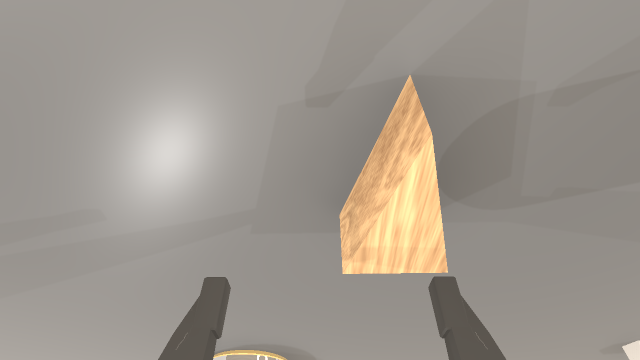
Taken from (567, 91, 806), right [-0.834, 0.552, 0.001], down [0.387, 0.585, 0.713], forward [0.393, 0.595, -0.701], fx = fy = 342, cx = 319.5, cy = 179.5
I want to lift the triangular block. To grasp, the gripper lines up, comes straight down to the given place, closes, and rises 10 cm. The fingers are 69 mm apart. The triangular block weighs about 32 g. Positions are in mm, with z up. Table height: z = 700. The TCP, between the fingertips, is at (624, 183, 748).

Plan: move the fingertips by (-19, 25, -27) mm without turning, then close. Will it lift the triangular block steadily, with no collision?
Yes.
